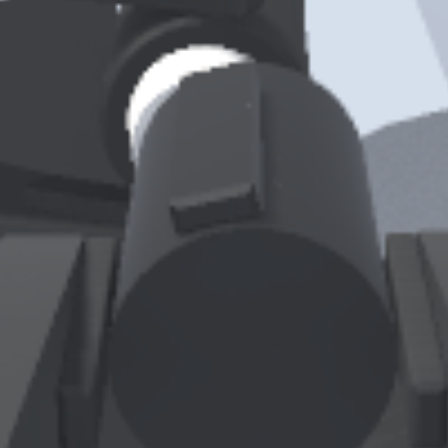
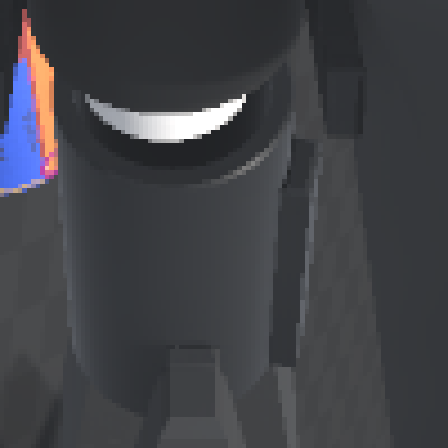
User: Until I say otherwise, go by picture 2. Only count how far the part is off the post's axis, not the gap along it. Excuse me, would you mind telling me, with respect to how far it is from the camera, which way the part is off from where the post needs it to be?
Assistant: Too far from the camera
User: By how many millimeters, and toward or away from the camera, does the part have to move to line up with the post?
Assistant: 4.0 mm toward the camera.
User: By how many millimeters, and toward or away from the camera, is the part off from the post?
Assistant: 4.0 mm away from the camera.
